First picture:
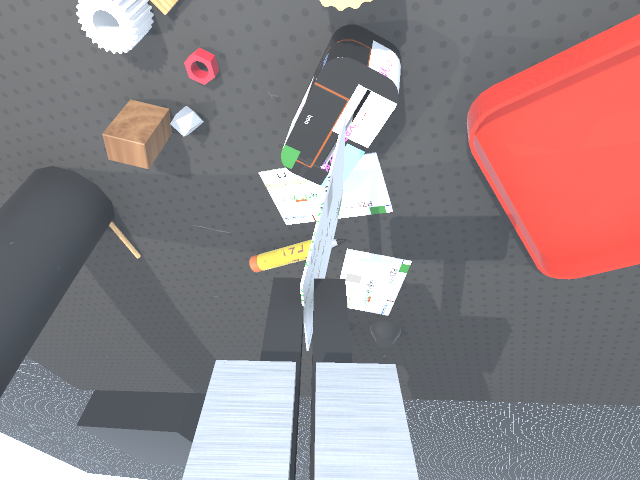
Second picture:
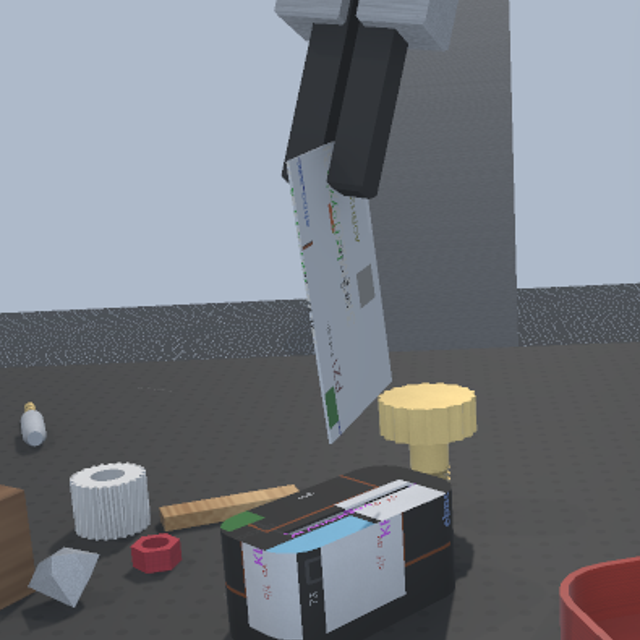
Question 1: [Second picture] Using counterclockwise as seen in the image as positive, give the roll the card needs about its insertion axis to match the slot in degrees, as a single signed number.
-24
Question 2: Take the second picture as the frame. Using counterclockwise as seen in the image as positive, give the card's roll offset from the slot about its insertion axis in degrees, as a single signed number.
24
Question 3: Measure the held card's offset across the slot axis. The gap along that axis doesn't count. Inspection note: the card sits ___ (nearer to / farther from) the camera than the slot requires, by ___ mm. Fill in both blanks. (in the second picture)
Farther from, 4.1 mm
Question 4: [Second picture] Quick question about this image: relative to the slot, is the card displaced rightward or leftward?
It's displaced rightward.
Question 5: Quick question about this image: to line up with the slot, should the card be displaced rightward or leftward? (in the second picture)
It should be displaced leftward.
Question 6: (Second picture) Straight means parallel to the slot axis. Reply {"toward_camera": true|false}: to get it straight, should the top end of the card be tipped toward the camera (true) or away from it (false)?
{"toward_camera": false}
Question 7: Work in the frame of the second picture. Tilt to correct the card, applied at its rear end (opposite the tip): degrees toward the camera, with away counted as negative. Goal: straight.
-4°
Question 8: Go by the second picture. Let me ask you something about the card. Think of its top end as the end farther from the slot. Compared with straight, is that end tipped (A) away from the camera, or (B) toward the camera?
B
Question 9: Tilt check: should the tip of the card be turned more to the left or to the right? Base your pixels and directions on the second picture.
left
